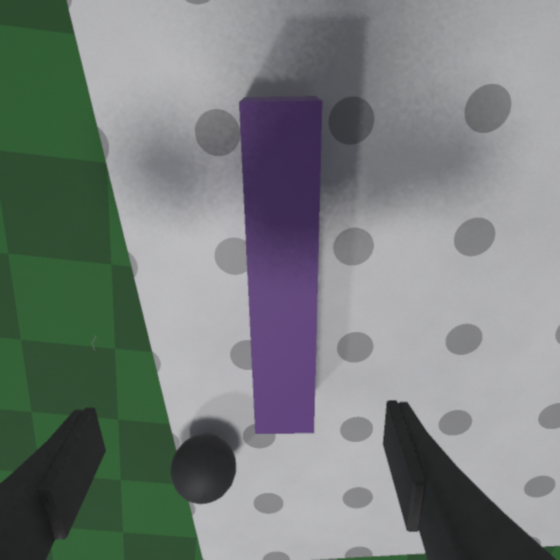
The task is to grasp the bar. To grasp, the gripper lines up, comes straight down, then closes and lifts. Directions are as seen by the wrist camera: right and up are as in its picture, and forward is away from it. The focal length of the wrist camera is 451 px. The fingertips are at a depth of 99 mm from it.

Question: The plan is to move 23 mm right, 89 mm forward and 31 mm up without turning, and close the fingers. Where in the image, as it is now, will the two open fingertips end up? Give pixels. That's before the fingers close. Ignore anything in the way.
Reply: [242, 284] and [390, 280]

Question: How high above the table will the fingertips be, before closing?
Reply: 6 mm

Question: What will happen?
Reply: It's held firmly, and lifts cleanly.
